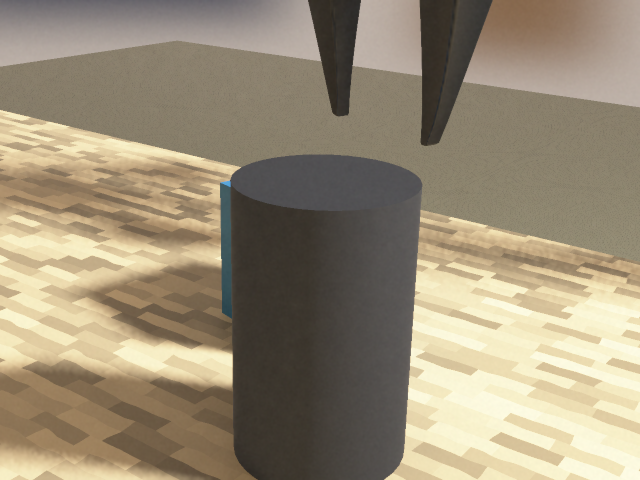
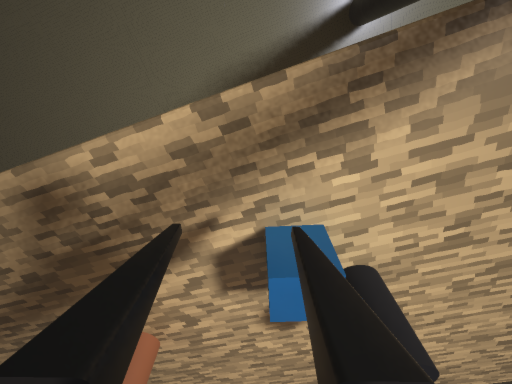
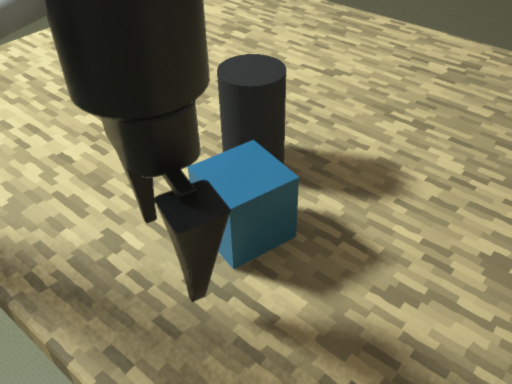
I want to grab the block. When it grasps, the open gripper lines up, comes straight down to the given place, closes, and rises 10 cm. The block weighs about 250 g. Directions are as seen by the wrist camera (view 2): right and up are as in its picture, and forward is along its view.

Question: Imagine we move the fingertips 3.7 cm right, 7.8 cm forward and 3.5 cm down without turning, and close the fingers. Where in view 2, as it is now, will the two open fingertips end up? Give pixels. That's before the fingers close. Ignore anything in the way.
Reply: (242, 248) and (313, 250)

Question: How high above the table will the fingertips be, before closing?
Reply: 2.1 cm

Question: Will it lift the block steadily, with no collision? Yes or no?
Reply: No
